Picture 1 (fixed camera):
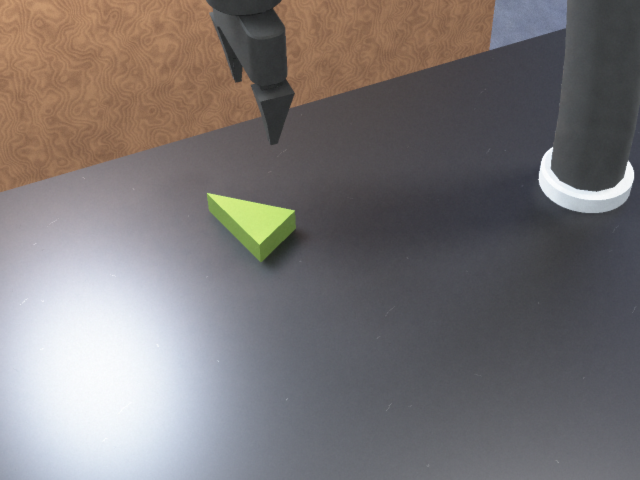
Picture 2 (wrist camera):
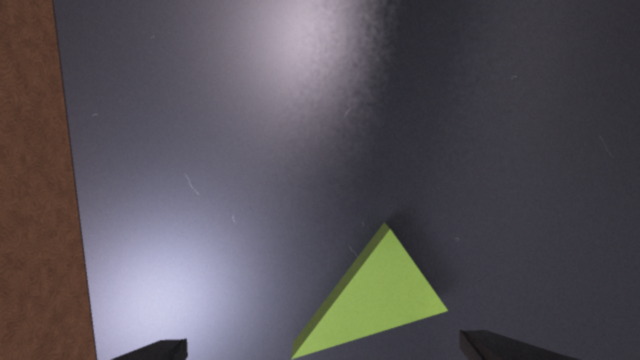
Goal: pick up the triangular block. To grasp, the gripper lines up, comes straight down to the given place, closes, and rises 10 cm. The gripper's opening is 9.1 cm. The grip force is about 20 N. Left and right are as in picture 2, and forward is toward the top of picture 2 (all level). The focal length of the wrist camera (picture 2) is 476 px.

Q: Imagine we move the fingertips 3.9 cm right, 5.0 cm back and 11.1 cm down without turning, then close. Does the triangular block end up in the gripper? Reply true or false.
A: false

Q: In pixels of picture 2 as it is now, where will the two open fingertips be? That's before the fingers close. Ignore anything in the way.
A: (310, 351) and (468, 347)

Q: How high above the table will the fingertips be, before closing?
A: 1.0 cm

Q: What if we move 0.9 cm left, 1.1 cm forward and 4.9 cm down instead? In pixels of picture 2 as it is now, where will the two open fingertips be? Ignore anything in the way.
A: (198, 275) and (406, 268)

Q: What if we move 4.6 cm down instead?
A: (216, 303) and (427, 296)
